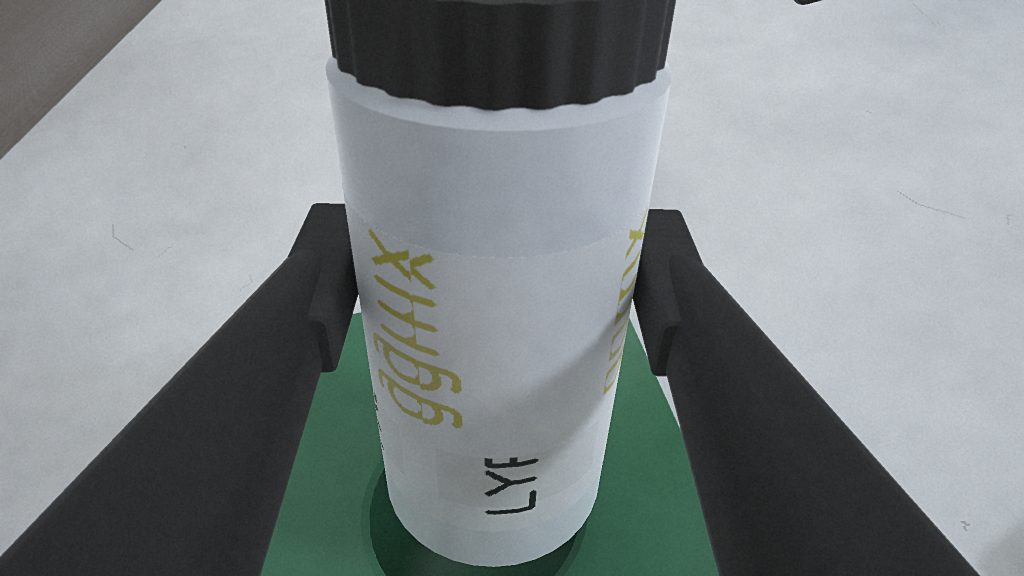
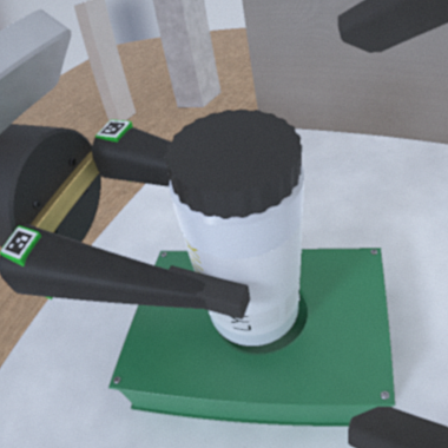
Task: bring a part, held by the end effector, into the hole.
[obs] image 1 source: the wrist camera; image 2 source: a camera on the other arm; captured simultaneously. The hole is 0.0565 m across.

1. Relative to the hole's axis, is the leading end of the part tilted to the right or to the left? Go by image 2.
Left
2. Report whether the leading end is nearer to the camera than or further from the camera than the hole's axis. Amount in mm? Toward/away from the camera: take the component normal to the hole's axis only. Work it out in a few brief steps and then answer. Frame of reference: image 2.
Image 2: leading end at (254, 306), hole at (262, 313)
Image 1: leading end at (493, 471), hole at (474, 500)
Let g be the gap along the axis, d the offset away from image 2's camera, and s the offset to the right in image 2
s ≈ -3.9 mm
In image 2 it looks 5.3 mm out along the axis: 0.61 g + 0.79 d + 0.01 s = 5.3
In image 1 it looks 6.4 mm across the axis (right is positive): -0.96 d - 0.28 s = 6.4
Solving: g = 15.9 mm, d = -5.5 mm
So: 5.5 mm nearer
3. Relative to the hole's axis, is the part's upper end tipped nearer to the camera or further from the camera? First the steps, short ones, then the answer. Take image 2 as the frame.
If it were straight, the part would be seen about 39° from end-on
It's seen about 29° from end-on
Its upper end leans 39 - 29 = 10° nearer to the camera, so its leading end points further from the camera
So: Nearer
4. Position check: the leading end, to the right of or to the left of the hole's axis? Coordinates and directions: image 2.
Left
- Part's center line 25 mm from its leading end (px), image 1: (494, 401)
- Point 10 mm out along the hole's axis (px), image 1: (469, 482)
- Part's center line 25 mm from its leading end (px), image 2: (250, 283)
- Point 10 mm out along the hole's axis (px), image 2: (260, 303)
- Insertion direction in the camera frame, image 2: [0.07, 0.71, 0.70]
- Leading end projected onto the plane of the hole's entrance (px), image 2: (258, 322)
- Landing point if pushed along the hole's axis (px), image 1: (499, 500)
